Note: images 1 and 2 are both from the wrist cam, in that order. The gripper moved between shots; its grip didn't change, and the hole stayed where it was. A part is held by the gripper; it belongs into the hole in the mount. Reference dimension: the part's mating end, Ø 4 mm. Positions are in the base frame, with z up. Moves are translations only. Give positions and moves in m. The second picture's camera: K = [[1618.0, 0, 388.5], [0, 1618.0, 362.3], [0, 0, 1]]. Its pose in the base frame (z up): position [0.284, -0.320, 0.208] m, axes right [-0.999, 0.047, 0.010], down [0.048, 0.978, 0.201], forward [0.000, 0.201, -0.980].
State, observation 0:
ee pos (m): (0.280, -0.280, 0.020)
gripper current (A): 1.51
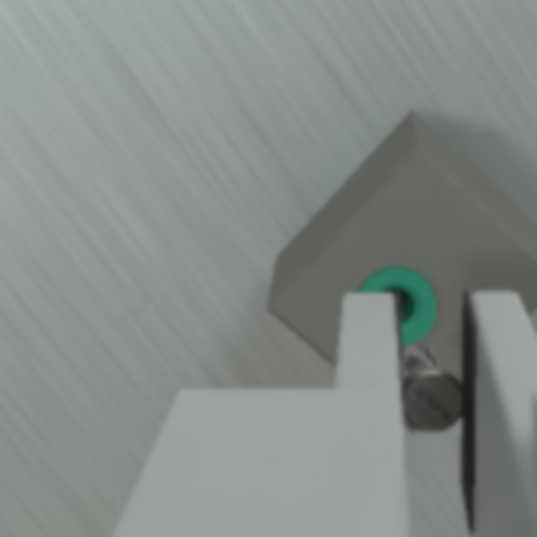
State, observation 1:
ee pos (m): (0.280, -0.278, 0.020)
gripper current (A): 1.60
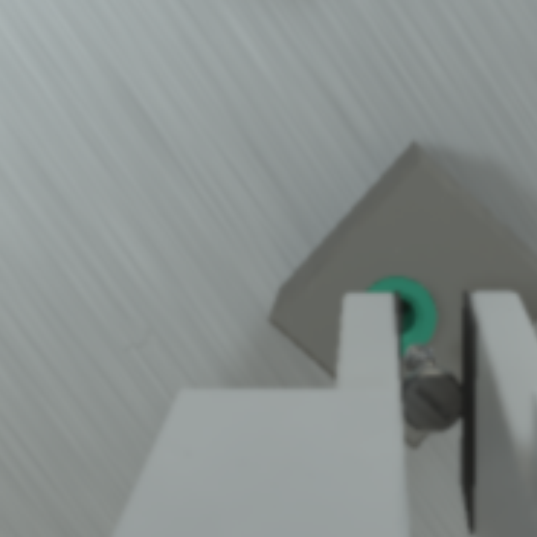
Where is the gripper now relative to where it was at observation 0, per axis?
(0.000, 0.002, 0.000)

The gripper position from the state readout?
(0.280, -0.278, 0.020)

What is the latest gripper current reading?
1.60 A

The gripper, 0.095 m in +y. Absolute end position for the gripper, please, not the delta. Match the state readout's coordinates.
(0.280, -0.183, 0.020)
